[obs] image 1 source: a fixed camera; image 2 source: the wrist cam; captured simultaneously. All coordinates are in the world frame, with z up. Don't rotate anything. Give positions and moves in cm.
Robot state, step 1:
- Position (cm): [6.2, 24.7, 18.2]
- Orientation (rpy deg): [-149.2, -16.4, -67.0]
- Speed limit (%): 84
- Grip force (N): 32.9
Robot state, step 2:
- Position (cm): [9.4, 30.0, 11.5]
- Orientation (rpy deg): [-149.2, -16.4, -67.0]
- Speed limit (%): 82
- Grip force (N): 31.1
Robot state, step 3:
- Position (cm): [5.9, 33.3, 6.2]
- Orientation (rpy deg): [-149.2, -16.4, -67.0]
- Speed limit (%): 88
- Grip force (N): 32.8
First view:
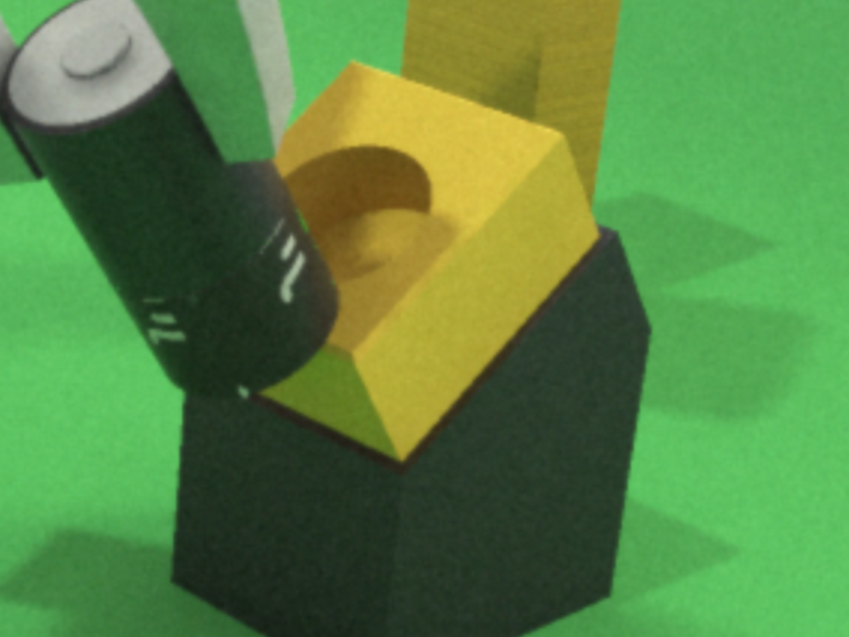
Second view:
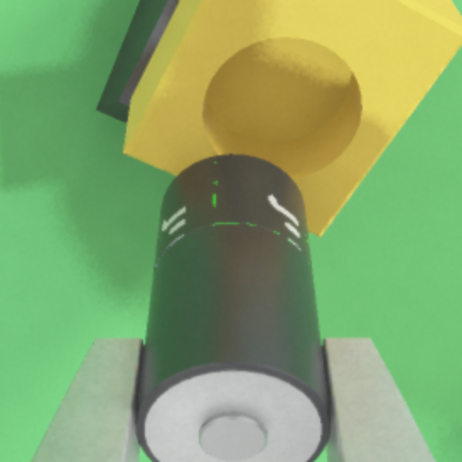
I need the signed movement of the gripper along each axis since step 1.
[-0.3, 8.6, -12.0]
